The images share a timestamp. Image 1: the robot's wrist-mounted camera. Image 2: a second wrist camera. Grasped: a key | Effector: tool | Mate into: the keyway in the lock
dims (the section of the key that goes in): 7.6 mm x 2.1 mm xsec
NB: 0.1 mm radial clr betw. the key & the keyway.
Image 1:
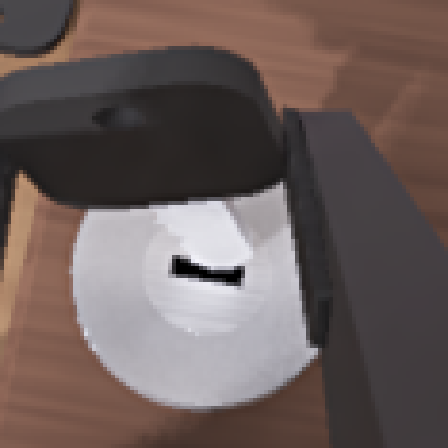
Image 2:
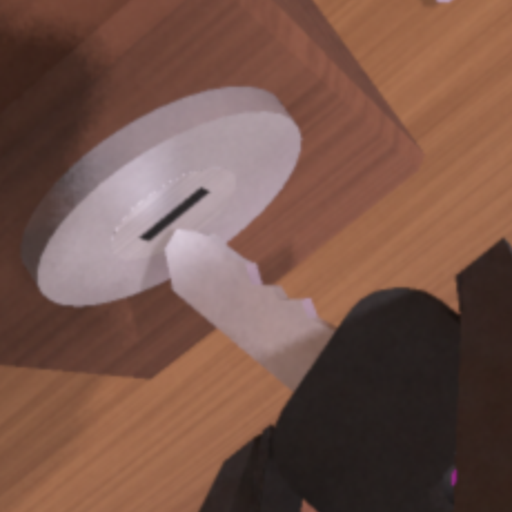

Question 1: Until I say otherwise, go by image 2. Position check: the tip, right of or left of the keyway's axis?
Left

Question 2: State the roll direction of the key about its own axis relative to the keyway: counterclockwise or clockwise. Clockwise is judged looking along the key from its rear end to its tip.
Counterclockwise

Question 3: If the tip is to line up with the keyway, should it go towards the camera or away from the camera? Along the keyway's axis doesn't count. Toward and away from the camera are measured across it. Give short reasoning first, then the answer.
Image 2: tip at (177, 239), keyway at (174, 214)
Image 1: tip at (223, 258), keyway at (207, 271)
Let g be the gap along the axis, d the offset away from image 2's camera, and s the offset to the right in image 2
s ≈ -1.1 mm
In image 2 it looks 2.1 mm out along the axis: 0.92 g + 0.39 d = 2.1
In image 1 it looks 1.5 mm out along the axis: 0.31 g + 0.91 d + 0.29 s = 1.5
Solving: g = 1.7 mm, d = 1.4 mm
=> Towards

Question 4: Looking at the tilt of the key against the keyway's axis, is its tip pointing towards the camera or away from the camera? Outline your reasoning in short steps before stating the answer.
If it were straight, the key would be seen about 68° from end-on
It's seen about 64° from end-on
Its rear end leans 68 - 64 = 4° towards the camera, so its tip points away from the camera
=> Away

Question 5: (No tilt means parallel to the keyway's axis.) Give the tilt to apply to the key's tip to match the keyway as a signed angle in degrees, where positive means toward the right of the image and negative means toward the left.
+15°

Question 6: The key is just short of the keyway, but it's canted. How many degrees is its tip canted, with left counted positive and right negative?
+15°
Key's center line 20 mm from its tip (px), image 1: (173, 183)
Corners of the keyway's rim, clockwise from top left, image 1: (172, 254), (246, 266), (242, 288), (168, 275)
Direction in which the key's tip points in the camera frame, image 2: [-0.75, -0.62, 0.23]
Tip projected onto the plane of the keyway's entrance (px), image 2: (167, 225)
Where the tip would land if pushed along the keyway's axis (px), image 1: (222, 263)
